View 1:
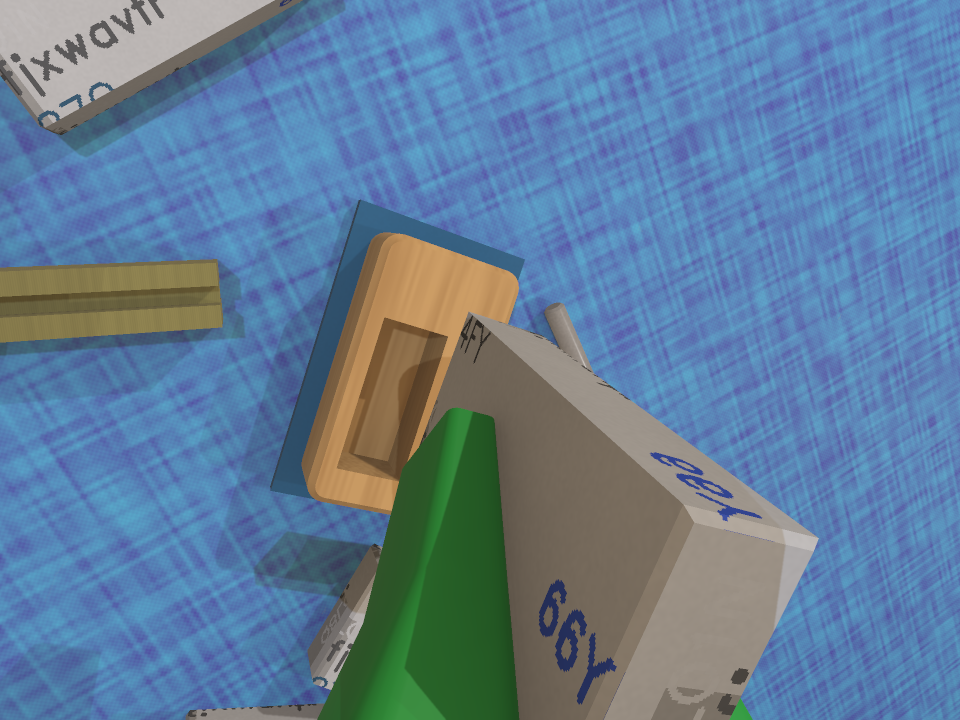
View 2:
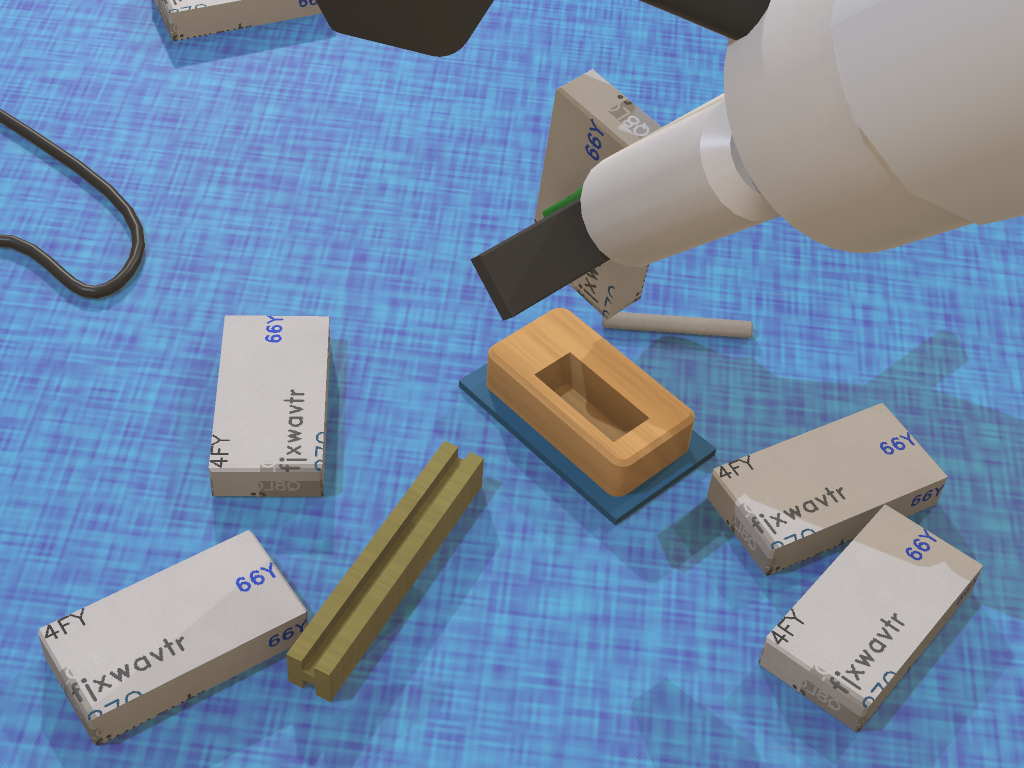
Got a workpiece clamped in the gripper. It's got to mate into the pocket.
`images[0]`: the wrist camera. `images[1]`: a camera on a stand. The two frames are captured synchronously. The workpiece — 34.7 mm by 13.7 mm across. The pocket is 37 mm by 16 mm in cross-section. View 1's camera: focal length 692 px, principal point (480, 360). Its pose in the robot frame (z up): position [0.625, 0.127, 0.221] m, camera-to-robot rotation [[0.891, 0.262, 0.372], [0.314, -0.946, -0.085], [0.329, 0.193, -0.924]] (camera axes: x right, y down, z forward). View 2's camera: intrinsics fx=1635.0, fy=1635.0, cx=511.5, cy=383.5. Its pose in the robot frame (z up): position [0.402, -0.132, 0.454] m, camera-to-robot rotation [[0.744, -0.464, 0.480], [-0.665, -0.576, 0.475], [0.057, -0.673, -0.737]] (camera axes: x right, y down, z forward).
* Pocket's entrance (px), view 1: (392, 401)
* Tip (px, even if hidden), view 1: (469, 416)
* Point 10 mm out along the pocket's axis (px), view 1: (402, 413)
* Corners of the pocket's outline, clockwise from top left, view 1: (384, 317), (448, 336), (400, 481), (336, 468)
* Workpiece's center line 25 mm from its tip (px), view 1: (513, 481)
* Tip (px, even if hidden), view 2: (584, 274)
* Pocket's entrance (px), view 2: (591, 396)
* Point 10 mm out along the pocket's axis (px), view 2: (594, 375)
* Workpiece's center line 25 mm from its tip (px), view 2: (595, 219)
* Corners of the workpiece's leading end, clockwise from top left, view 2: (533, 250), (562, 232), (635, 299), (607, 318)
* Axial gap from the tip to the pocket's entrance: 46 mm
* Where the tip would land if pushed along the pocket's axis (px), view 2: (571, 378)
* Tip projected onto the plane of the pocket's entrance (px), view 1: (406, 363)
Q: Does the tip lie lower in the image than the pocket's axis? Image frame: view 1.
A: No
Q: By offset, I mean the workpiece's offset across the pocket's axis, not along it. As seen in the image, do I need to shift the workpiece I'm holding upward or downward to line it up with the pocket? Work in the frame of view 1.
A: downward
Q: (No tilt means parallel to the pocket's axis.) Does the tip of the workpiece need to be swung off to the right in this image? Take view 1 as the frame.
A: No.
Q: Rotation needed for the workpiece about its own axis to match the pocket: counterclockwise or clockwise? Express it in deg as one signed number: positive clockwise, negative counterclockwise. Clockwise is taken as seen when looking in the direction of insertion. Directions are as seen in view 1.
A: 0
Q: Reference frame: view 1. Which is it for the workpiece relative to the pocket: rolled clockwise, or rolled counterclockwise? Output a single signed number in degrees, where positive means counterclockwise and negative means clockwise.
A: 0
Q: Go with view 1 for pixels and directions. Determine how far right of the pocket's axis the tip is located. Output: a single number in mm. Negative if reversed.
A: +4
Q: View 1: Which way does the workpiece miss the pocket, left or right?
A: right
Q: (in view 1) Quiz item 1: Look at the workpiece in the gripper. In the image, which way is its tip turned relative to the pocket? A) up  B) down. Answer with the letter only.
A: A
